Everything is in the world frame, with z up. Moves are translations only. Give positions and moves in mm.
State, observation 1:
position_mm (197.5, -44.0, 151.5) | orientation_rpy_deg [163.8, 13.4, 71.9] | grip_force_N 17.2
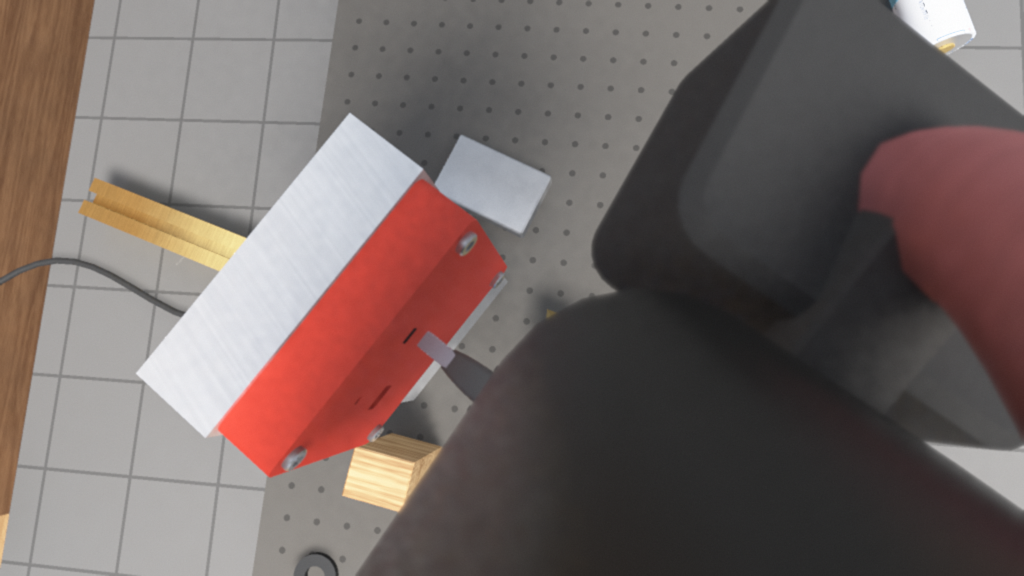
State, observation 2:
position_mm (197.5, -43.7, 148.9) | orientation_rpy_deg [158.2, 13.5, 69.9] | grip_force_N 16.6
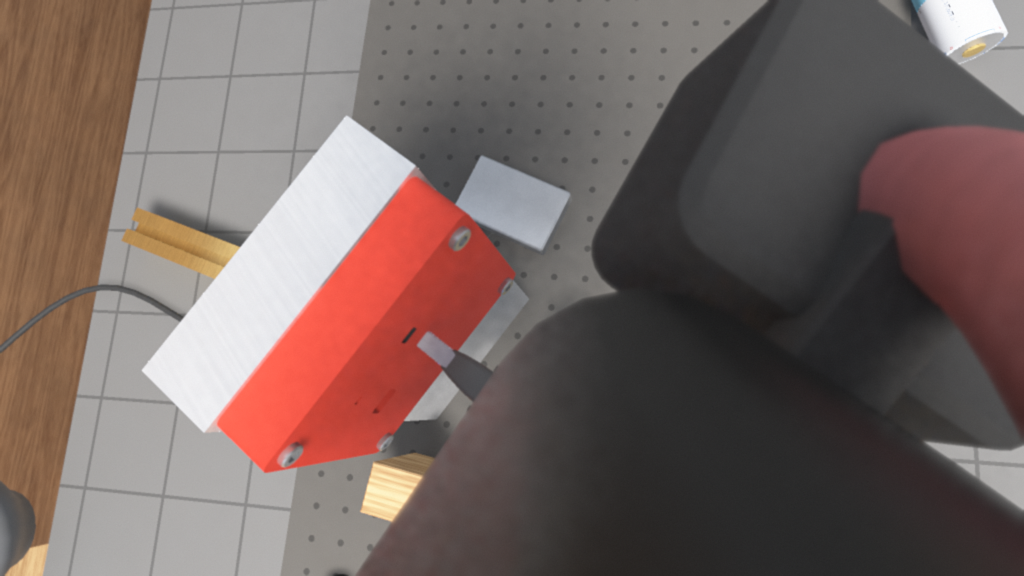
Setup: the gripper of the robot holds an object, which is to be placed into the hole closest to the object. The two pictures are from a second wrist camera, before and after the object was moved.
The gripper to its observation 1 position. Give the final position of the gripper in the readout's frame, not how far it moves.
(197.5, -44.0, 151.5)
